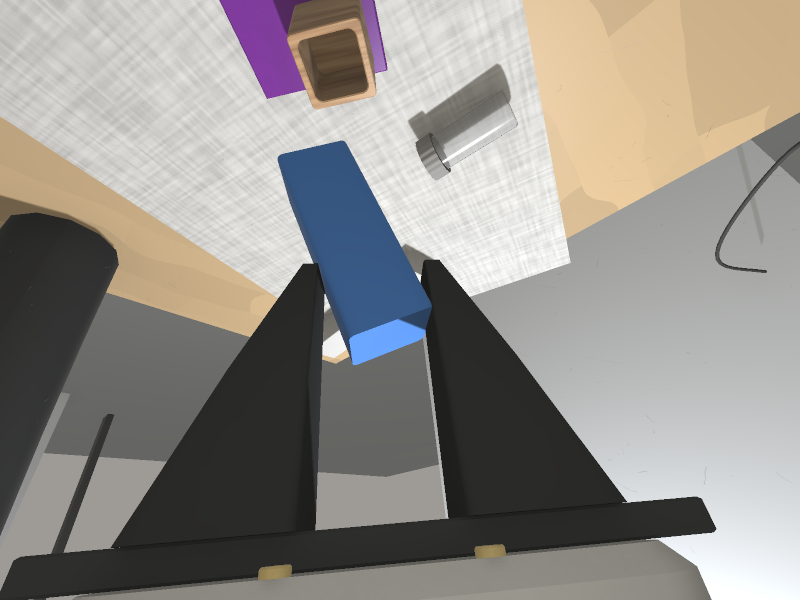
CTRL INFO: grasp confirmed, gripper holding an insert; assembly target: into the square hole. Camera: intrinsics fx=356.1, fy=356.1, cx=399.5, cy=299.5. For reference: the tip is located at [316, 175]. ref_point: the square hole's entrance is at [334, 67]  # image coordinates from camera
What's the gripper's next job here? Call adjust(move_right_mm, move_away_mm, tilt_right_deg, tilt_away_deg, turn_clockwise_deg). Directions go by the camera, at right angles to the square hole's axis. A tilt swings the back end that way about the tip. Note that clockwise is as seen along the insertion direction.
adjust(3.9, -4.4, -21, -3, -13)

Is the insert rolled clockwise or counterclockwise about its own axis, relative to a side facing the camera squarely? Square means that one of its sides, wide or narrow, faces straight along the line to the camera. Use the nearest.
clockwise

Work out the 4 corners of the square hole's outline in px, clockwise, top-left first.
[294, 42], [354, 27], [369, 90], [317, 103]

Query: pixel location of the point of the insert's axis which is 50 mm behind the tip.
[367, 287]

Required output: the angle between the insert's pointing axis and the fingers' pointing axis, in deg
21°

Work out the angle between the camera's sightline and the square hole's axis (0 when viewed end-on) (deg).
23°

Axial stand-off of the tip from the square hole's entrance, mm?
75.2 mm

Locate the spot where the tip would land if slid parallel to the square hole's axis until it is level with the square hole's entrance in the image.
[325, 76]

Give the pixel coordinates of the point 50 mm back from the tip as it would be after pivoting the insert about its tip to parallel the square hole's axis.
[307, 286]

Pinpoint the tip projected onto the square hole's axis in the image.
[328, 166]

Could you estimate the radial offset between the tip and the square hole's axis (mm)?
5.9 mm
